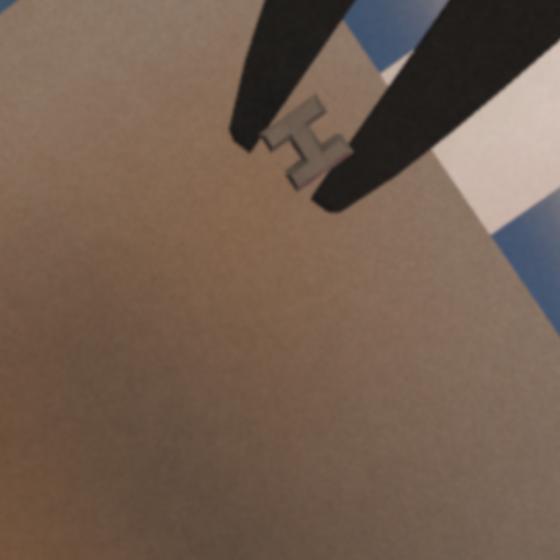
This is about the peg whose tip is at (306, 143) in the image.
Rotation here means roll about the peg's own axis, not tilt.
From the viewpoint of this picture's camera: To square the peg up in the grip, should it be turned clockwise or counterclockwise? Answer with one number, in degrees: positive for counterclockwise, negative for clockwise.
20
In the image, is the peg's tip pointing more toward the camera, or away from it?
toward
